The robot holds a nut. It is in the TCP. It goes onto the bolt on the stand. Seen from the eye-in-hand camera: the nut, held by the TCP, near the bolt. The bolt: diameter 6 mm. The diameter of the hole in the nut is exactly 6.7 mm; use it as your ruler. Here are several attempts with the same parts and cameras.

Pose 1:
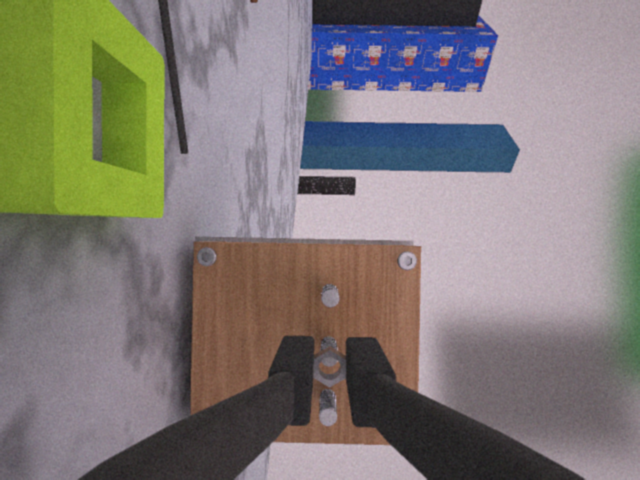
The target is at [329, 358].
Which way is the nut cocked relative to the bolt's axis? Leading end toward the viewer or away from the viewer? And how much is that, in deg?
0.0°
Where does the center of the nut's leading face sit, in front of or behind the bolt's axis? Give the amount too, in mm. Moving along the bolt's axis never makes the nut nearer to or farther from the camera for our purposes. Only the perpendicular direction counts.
0.0 mm

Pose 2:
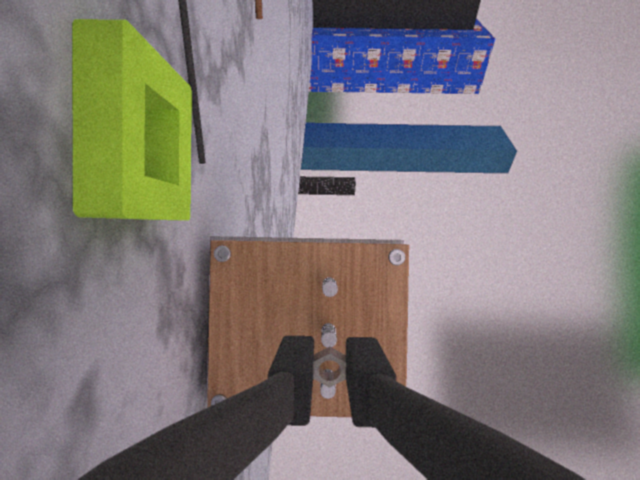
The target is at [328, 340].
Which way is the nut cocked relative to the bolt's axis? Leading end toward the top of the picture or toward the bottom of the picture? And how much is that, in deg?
10.4° up
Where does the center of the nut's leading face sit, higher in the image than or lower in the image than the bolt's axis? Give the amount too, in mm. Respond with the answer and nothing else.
0.2 mm lower

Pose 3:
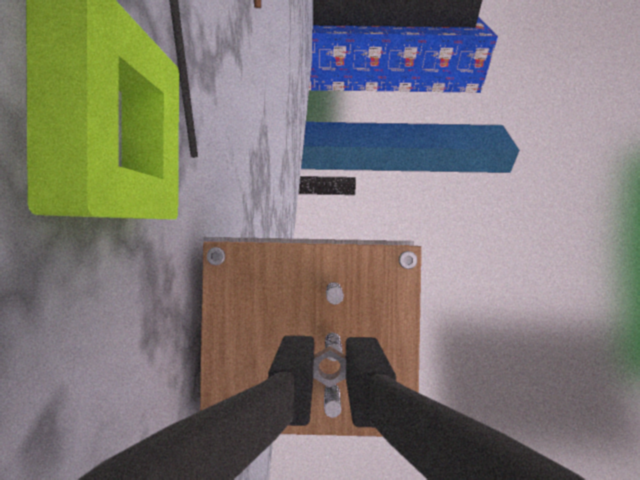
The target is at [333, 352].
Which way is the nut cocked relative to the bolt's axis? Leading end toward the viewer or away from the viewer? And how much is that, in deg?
0.0°
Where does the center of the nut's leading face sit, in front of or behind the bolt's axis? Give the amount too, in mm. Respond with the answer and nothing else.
0.2 mm in front

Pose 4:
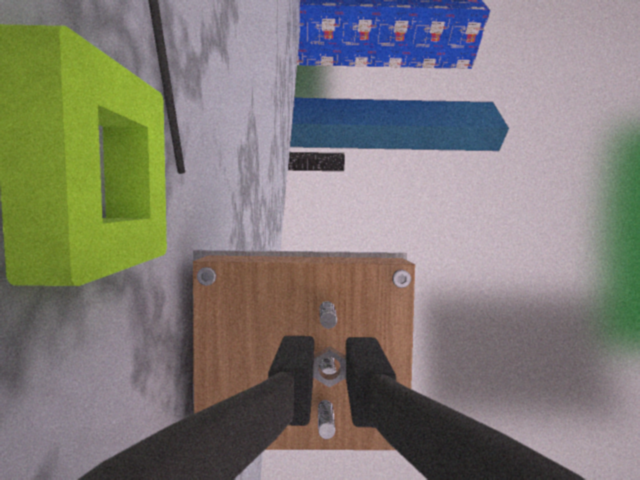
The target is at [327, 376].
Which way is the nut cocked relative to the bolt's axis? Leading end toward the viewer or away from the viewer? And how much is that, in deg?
3.8° away
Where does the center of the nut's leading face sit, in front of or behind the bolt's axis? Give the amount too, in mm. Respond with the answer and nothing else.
8.9 mm in front

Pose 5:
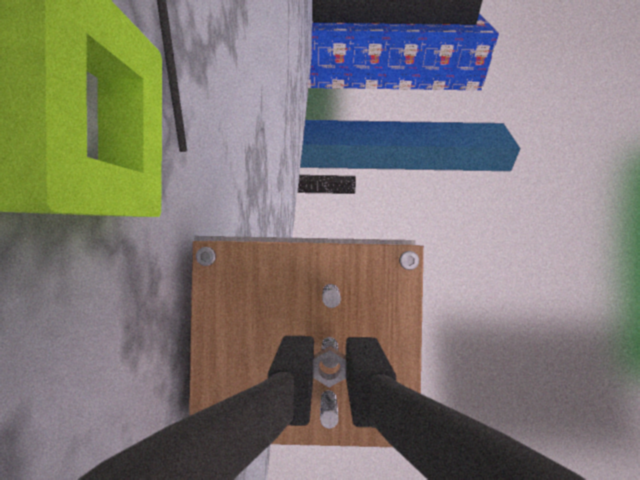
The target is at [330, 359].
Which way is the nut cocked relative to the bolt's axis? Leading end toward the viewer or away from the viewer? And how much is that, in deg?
0.0°
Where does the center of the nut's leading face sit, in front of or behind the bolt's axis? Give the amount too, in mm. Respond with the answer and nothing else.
0.2 mm behind

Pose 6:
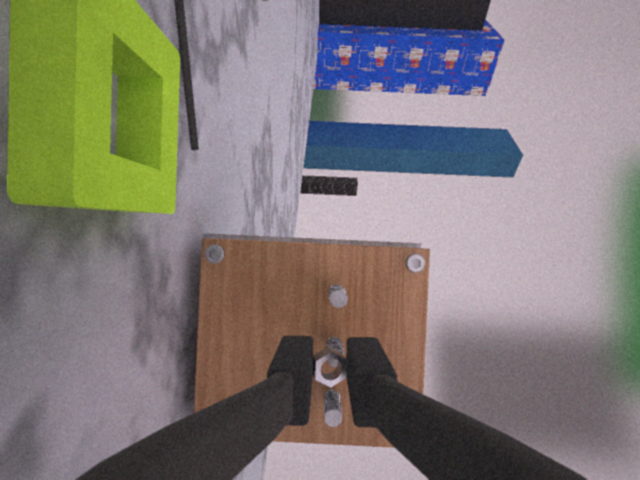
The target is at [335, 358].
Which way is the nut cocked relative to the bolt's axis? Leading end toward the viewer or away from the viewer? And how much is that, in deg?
5.6° toward
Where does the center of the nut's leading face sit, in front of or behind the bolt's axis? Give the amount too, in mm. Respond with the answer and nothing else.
0.4 mm in front
